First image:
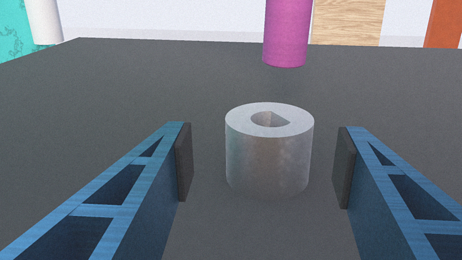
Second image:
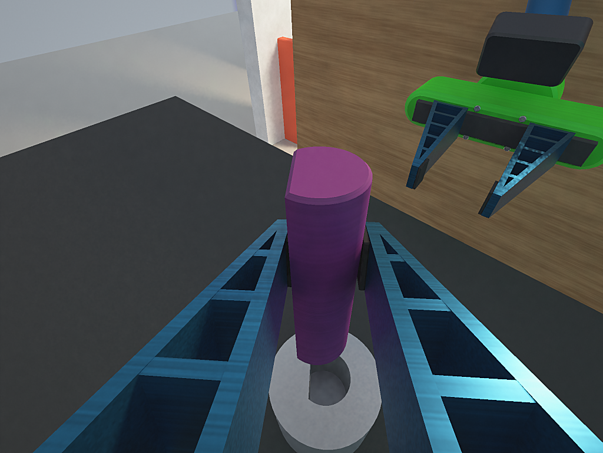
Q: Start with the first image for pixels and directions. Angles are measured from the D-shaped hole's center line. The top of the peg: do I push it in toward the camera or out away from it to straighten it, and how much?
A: Out away from the camera, 3 degrees
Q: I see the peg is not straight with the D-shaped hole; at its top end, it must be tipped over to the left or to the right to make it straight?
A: It must be tipped to the left.
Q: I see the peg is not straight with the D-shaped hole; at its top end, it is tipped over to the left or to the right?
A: It is tipped to the right.
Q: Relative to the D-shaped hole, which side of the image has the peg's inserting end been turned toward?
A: Left
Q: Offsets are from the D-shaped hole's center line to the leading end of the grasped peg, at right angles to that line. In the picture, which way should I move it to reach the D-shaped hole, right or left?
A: left
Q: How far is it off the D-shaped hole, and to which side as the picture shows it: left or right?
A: 6.4 mm to the right
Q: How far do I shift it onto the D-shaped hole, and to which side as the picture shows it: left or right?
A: 6.4 mm to the left
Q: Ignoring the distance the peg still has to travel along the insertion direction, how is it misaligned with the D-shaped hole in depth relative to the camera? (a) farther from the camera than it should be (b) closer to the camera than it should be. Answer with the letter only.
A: b
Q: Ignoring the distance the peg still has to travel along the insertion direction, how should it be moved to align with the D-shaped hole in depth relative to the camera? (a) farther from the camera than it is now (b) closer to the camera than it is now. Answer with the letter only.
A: a
